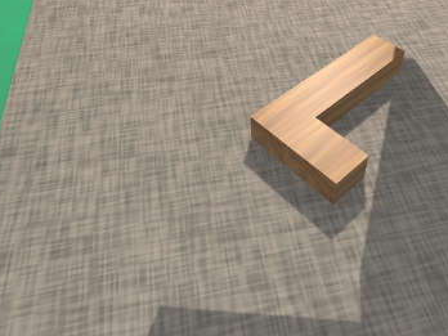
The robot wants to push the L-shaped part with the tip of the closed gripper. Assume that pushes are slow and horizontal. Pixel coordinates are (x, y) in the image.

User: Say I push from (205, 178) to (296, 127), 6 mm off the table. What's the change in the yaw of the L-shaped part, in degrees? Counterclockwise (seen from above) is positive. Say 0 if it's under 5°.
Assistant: 0
